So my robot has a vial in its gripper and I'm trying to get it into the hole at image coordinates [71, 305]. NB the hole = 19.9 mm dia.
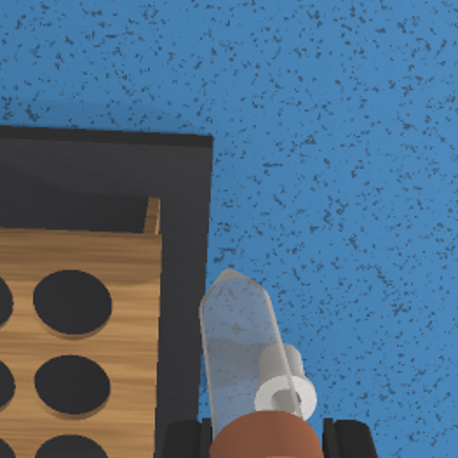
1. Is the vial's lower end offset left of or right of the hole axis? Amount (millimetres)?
36.4 mm right
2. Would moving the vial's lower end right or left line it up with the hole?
Left
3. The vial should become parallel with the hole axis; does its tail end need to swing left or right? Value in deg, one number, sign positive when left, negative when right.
4
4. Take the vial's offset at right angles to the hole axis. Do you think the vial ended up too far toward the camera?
Yes
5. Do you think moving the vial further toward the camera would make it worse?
Yes
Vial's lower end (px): x=228, y=276
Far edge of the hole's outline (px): x=68, y=340
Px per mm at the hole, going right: 4.1
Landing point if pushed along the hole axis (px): x=228, y=262
